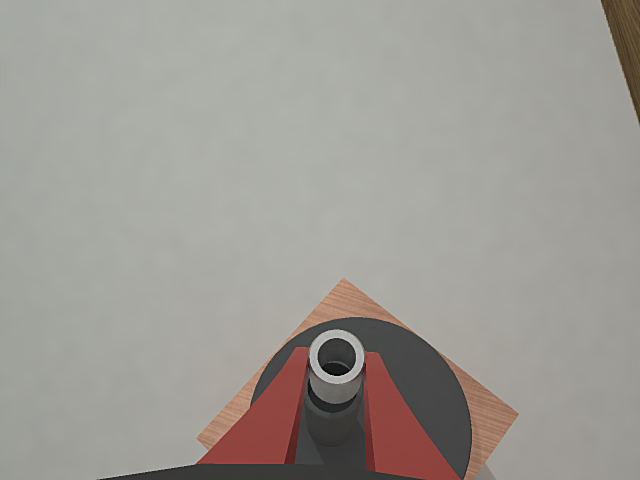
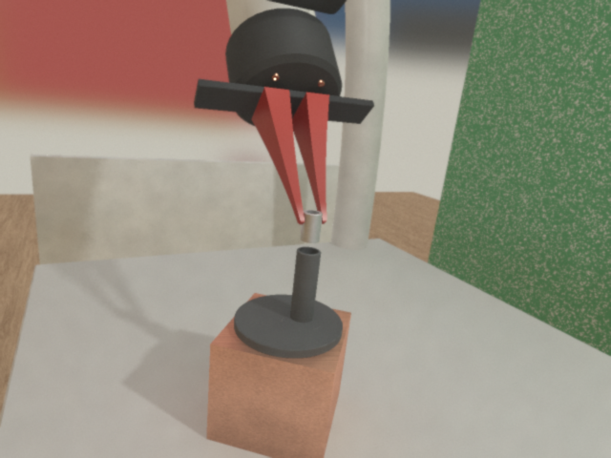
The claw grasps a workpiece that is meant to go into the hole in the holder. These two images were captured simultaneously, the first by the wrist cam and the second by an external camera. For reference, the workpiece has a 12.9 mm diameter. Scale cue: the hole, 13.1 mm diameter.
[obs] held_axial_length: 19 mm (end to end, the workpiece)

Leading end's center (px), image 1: (335, 377)
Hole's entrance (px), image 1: (332, 387)
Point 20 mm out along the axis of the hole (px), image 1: (333, 367)
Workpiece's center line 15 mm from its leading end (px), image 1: (336, 361)
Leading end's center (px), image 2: (309, 240)
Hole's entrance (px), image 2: (309, 250)
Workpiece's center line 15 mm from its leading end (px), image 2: (312, 218)
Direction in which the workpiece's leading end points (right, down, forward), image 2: [-0.10, 0.95, 0.28]
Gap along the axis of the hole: 7.8 mm
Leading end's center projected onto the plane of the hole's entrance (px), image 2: (308, 251)
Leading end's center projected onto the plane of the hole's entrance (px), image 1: (334, 385)
